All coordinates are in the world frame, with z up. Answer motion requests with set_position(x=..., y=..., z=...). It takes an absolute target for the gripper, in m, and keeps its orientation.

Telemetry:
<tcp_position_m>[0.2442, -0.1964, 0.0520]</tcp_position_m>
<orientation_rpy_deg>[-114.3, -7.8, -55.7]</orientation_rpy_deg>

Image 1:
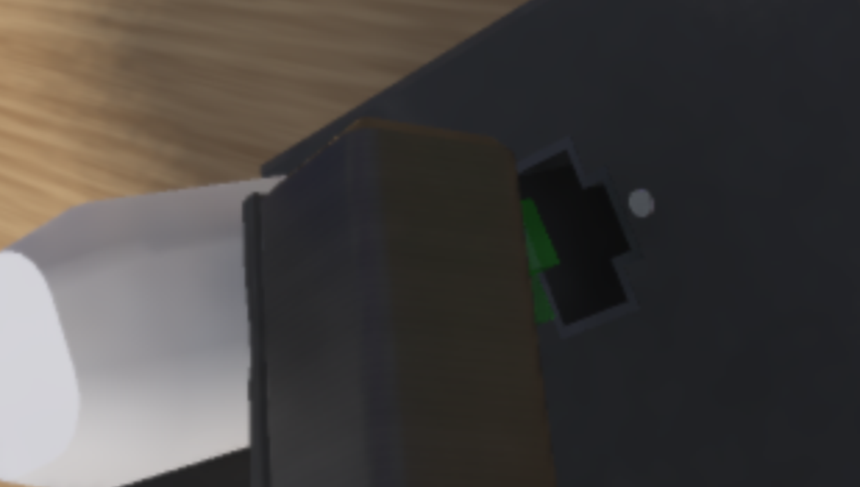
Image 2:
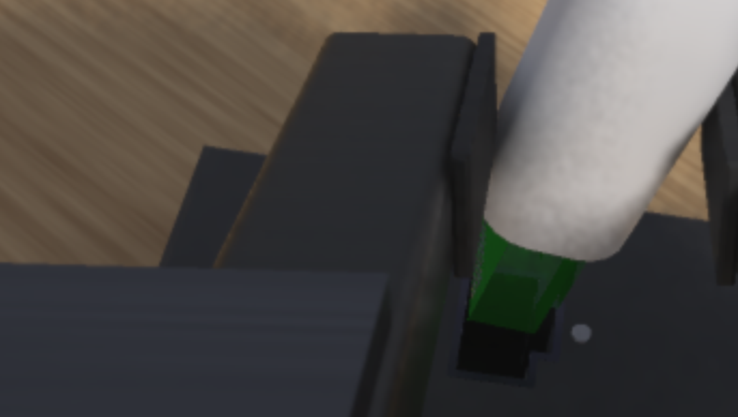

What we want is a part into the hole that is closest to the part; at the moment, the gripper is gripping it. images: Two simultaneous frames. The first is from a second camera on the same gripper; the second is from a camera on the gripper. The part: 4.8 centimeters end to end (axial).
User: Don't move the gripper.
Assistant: set_position(x=0.2442, y=-0.1964, z=0.0520)
